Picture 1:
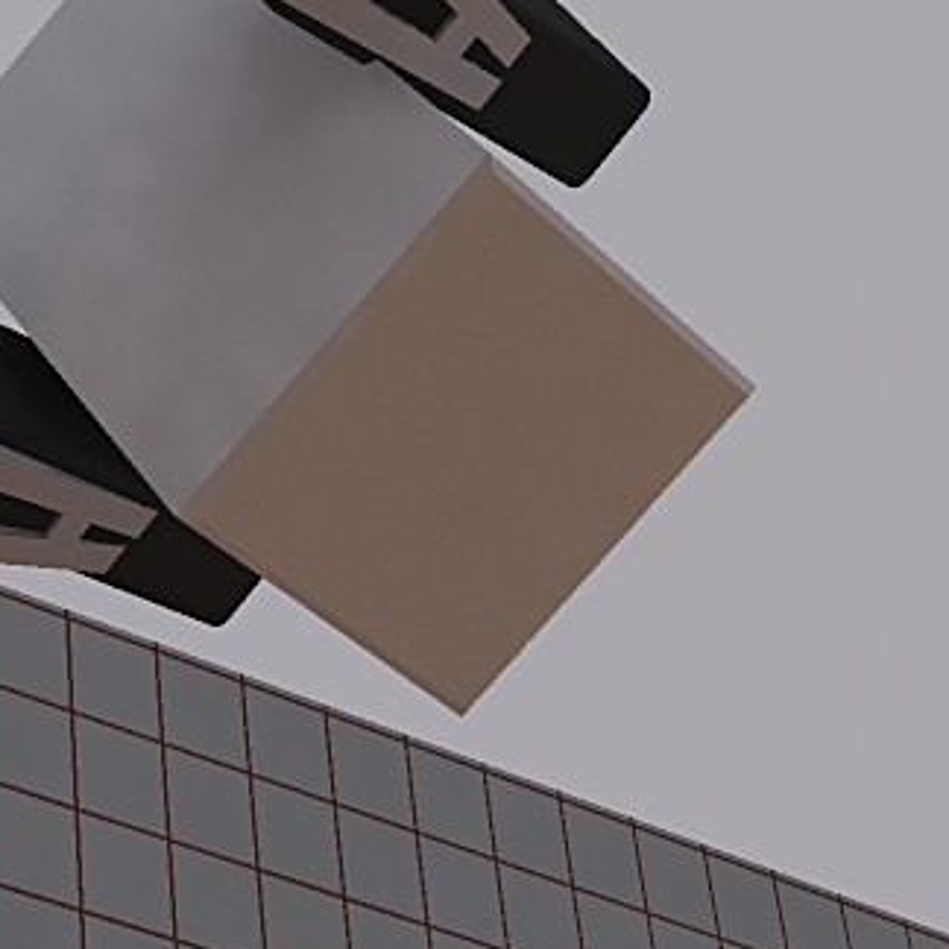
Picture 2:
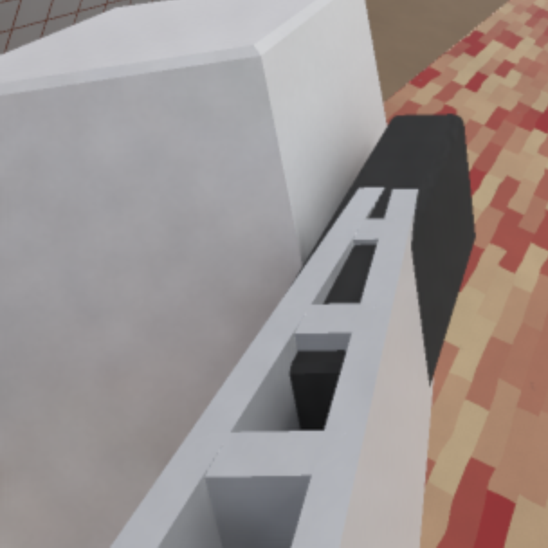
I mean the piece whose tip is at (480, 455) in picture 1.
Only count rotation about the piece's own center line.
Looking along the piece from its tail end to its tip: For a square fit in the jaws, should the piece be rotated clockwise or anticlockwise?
Clockwise

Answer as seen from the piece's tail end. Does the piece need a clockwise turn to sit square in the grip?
Yes

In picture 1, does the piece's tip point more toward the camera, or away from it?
Toward

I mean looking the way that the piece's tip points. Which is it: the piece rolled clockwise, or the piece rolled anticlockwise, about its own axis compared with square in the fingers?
Anticlockwise

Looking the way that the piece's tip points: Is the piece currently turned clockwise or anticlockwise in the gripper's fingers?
Anticlockwise
